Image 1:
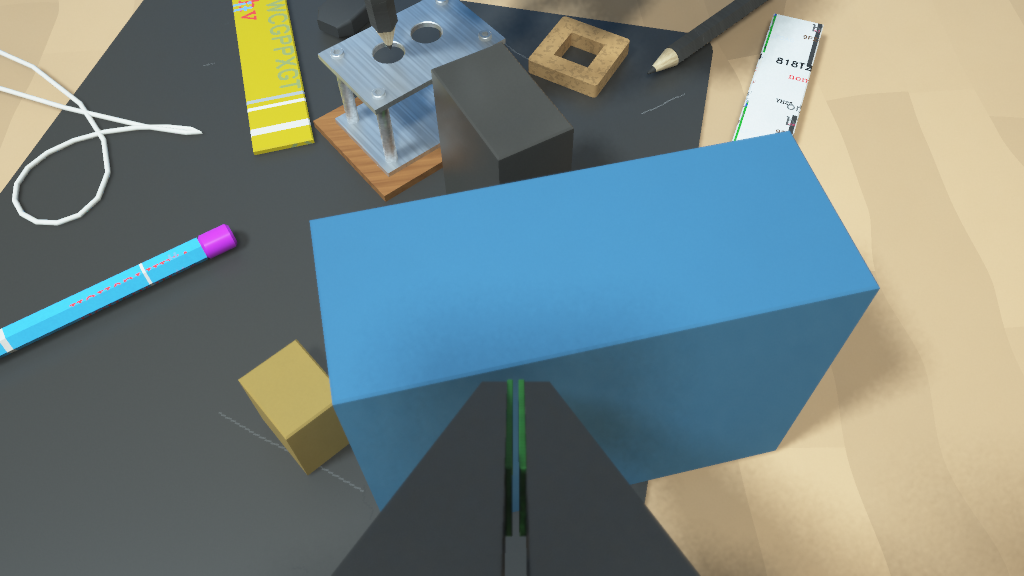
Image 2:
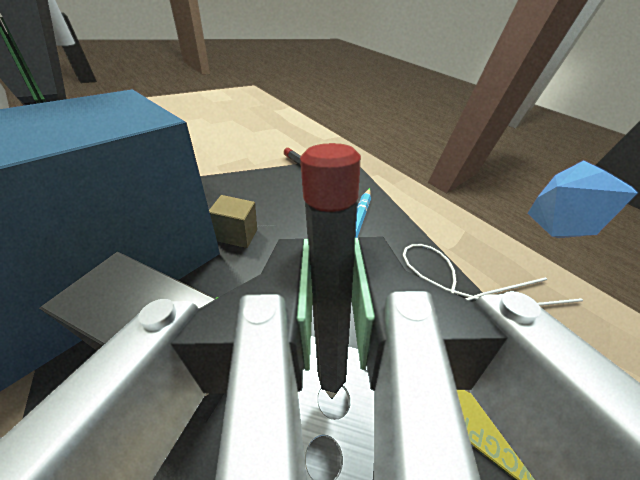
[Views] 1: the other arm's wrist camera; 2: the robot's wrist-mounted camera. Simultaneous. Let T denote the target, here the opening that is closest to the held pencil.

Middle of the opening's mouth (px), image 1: [388, 52]
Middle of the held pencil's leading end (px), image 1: [390, 48]
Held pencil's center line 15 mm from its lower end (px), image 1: [384, 22]
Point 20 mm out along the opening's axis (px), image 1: [380, 8]
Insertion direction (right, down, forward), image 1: [0.01, 0.55, 0.83]
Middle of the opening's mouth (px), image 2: [334, 399]
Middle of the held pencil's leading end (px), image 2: [331, 397]
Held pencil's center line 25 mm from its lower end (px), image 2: [331, 363]
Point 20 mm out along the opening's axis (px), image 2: [343, 384]
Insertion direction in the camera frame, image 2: [-0.12, 0.69, 0.72]
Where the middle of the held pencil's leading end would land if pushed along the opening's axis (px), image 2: [330, 399]
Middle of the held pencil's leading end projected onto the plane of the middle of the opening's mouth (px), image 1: [391, 53]
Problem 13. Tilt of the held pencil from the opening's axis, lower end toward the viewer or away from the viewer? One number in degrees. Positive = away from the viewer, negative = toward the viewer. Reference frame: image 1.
+13
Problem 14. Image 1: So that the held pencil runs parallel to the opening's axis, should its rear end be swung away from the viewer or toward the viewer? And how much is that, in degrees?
13 degrees away
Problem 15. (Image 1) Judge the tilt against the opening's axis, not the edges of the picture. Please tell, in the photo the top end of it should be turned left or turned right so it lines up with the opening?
right
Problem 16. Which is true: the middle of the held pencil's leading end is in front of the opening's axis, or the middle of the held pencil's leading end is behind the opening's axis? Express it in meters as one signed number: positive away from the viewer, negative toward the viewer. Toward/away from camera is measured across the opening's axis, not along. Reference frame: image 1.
-0.0009
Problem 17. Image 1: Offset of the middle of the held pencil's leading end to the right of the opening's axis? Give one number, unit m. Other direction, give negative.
+0.0008
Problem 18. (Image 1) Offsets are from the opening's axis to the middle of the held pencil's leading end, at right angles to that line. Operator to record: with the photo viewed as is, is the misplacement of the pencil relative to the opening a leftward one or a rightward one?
Rightward
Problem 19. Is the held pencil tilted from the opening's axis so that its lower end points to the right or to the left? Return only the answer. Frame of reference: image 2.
Right
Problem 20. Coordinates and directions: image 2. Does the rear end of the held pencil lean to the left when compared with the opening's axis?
Yes
